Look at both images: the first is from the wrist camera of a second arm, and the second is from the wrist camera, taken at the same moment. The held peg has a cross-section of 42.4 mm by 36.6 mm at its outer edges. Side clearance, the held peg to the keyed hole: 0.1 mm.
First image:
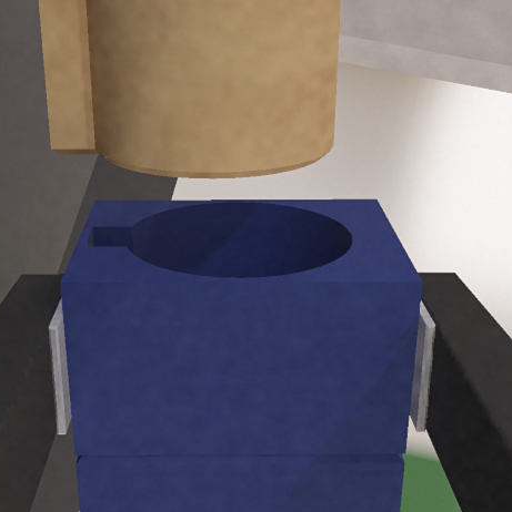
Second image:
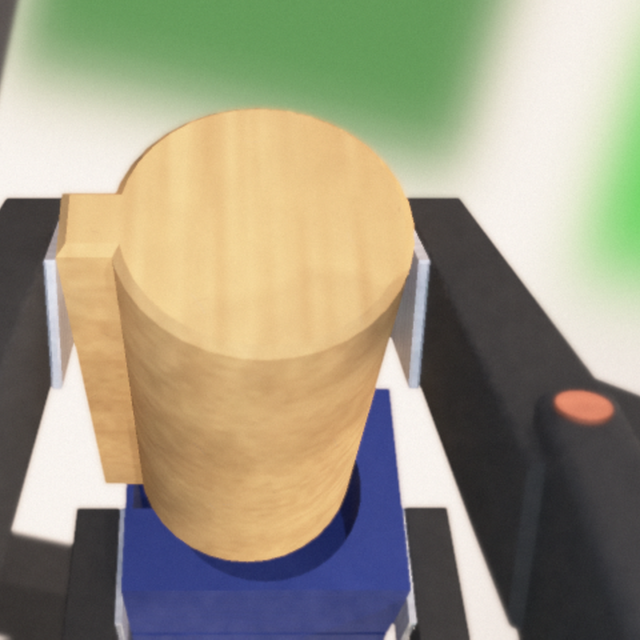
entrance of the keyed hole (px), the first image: (238, 235)
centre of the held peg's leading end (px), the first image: (213, 148)
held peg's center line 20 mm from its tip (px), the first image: (212, 11)
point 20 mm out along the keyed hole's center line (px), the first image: (239, 111)
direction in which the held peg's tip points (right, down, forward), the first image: [0.00, 0.91, 0.42]
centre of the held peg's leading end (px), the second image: (244, 460)
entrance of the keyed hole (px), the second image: (263, 483)
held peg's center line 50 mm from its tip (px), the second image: (254, 316)
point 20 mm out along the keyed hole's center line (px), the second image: (267, 440)
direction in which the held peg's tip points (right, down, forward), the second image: [0.00, 0.55, 0.83]
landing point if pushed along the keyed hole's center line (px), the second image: (242, 491)
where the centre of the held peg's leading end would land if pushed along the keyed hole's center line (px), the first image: (214, 238)

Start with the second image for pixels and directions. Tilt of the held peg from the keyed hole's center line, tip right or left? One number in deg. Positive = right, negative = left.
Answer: 0.0

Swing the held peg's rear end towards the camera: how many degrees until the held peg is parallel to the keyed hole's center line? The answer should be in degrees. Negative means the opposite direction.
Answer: 0.0

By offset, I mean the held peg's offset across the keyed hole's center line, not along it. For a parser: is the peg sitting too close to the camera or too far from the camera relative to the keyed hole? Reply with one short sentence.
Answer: It is too close to the camera.

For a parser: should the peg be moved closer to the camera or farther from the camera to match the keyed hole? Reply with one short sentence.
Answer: It should be moved farther from the camera.
